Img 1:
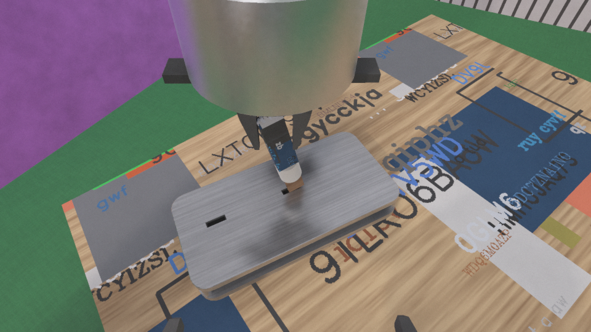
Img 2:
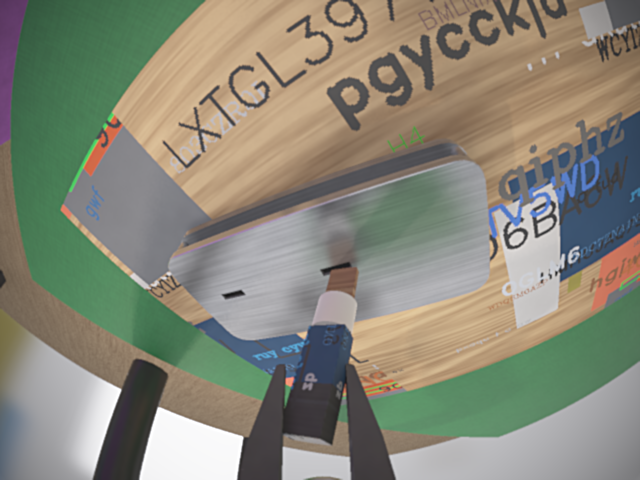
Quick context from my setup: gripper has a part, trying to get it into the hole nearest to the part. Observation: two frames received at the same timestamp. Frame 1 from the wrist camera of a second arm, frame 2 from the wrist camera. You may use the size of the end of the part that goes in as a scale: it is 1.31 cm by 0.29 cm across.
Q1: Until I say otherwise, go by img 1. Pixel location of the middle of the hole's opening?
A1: [290, 189]
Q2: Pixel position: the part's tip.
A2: [296, 187]
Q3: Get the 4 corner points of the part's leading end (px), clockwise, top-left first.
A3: [288, 189], [302, 182], [303, 184], [289, 192]
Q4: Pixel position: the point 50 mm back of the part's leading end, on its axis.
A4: [280, 147]
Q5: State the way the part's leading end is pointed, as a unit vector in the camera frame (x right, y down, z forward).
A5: [0.21, 0.58, 0.79]
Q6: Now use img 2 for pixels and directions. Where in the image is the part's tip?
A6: [345, 270]
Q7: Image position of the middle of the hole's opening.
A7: [336, 268]
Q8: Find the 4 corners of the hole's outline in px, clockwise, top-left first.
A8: [321, 270], [348, 263], [350, 267], [324, 274]
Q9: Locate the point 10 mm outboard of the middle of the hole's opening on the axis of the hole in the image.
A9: [335, 284]
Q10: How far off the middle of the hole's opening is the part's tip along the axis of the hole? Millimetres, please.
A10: 1 mm
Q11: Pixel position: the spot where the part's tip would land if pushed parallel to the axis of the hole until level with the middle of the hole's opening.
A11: [345, 268]
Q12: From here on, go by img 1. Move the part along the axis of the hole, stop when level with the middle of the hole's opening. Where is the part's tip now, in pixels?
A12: [296, 188]
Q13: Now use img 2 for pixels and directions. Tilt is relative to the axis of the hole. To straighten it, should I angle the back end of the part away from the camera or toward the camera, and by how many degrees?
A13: Toward the camera, 2 degrees
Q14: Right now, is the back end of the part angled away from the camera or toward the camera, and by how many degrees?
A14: Away from the camera, 2 degrees
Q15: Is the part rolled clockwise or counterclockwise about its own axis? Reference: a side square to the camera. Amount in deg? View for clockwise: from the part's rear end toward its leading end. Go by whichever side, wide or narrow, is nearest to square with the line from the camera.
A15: Counterclockwise, 28 degrees
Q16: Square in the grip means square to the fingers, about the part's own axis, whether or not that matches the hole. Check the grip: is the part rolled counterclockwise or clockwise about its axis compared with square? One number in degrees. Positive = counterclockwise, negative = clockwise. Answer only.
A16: 24
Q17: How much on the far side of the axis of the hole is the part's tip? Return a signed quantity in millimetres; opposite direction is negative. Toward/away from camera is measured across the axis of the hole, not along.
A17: 0
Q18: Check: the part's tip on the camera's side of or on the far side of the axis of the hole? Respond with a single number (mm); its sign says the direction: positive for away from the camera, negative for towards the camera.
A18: 0
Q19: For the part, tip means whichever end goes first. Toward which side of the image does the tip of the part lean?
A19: Right
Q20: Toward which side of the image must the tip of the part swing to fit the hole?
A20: Left
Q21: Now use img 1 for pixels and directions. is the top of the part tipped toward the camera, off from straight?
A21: yes
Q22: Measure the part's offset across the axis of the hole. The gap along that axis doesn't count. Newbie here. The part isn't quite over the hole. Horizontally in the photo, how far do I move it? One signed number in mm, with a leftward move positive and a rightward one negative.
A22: +4 mm
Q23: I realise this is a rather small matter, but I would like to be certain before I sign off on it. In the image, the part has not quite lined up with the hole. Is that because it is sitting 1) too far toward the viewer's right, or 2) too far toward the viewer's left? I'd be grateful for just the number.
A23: 1
